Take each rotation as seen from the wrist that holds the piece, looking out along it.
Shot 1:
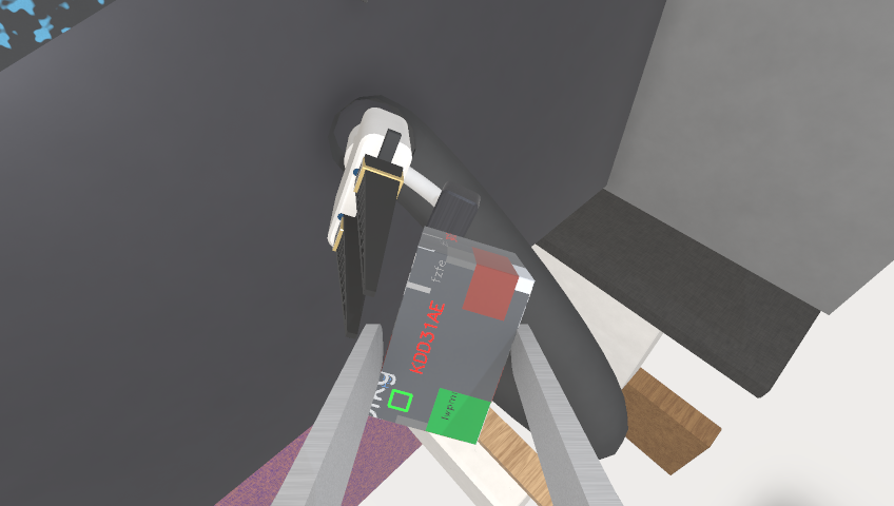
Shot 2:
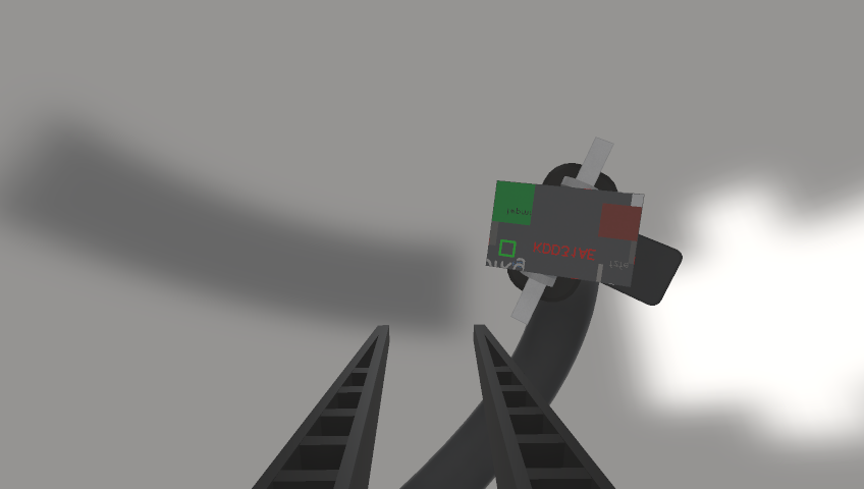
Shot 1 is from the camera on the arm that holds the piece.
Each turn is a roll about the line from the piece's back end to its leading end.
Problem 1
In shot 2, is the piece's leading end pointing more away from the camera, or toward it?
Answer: toward
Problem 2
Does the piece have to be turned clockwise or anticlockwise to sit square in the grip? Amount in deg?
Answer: 17° anticlockwise
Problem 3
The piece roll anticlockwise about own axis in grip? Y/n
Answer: no
